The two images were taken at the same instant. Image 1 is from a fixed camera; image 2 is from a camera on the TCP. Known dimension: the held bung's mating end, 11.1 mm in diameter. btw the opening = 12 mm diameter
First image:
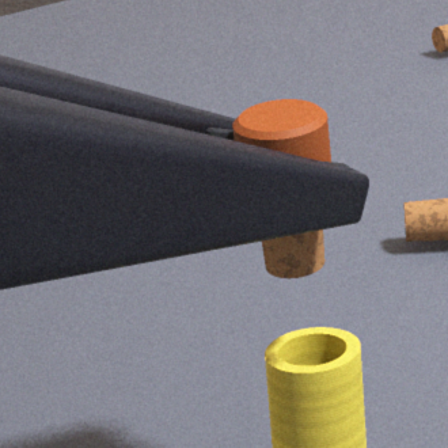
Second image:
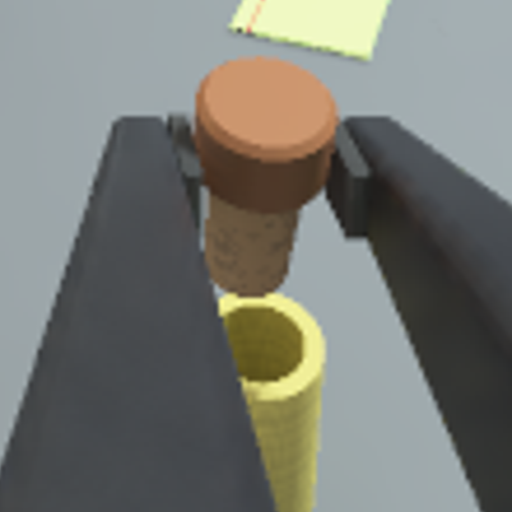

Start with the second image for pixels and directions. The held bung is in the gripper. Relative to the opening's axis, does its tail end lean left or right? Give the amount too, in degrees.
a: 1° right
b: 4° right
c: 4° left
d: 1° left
b

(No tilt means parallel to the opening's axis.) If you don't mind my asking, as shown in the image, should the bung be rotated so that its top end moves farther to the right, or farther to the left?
Its top end should move 4° farther to the left.

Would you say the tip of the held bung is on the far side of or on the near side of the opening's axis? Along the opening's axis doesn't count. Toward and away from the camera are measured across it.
Near side

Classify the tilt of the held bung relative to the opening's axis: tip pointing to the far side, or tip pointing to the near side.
Far side

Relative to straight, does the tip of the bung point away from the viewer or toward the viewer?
away
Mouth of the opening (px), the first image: [312, 349]
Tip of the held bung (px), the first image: [295, 263]
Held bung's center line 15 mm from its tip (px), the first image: [287, 185]
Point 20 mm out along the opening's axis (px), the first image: [305, 243]
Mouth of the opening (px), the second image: [258, 342]
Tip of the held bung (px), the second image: [245, 262]
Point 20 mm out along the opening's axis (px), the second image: [262, 233]
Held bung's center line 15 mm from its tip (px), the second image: [256, 179]
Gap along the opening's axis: 16 mm
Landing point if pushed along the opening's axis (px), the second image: [243, 349]
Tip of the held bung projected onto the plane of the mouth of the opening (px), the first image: [301, 347]
